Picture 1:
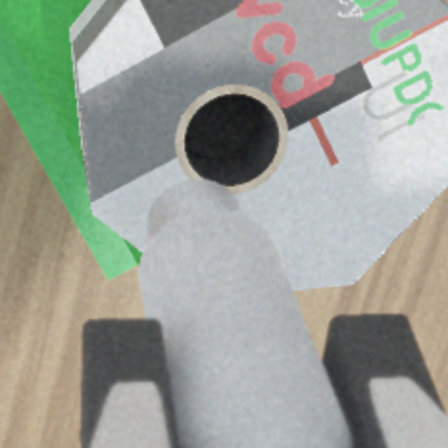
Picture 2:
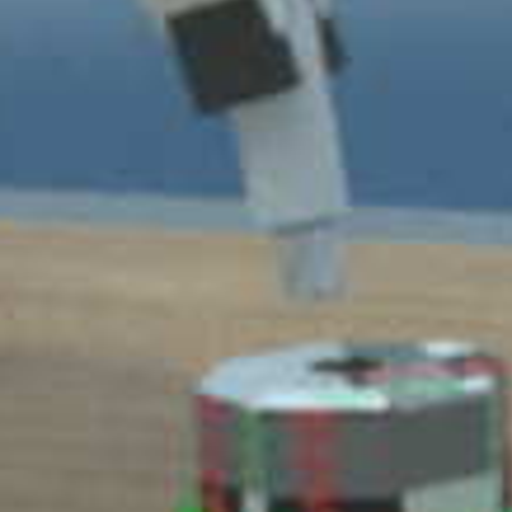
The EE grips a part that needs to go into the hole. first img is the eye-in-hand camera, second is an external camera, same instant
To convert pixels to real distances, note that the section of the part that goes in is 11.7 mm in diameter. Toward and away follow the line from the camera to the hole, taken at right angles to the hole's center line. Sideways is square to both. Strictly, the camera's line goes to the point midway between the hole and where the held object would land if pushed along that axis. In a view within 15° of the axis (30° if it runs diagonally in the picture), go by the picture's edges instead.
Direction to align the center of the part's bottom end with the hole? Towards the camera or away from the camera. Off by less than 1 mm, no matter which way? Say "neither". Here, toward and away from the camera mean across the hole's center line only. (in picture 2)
towards

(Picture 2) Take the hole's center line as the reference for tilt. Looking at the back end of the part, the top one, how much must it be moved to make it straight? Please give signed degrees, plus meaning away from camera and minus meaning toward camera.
-2°

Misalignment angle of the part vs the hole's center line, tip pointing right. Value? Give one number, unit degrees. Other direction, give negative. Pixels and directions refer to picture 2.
7

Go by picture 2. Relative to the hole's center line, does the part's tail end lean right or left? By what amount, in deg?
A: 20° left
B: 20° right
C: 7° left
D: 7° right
C

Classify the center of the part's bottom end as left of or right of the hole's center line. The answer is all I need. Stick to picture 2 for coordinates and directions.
left

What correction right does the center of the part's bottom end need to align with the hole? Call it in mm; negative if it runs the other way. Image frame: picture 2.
4.4
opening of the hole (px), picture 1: [231, 140]
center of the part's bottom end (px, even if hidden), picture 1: [192, 217]
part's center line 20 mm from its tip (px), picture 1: [215, 297]
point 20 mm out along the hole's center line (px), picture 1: [260, 187]
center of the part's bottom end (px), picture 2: [316, 298]
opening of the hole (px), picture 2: [348, 365]
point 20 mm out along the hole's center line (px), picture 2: [340, 247]
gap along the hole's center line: 10.2 mm
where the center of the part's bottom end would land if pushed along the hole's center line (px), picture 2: [320, 357]
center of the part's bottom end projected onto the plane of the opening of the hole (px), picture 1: [182, 191]

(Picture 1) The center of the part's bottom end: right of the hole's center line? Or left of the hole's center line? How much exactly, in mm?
8.5 mm left
